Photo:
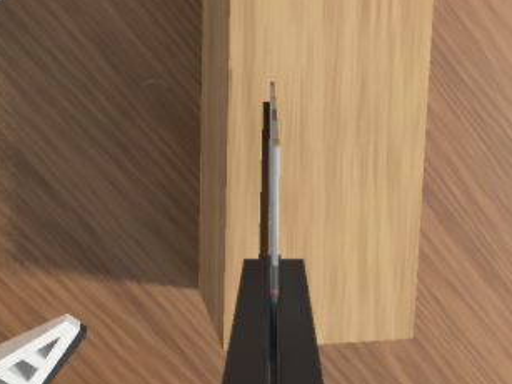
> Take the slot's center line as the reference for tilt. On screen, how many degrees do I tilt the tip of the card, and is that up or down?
3.8°, up
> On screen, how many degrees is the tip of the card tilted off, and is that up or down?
3.8°, down
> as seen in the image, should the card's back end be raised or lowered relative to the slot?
it should be lowered.
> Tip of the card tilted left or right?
Right
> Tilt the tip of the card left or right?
Left
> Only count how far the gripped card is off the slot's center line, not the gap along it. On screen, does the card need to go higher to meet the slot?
No
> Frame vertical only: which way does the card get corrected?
Toward the bottom
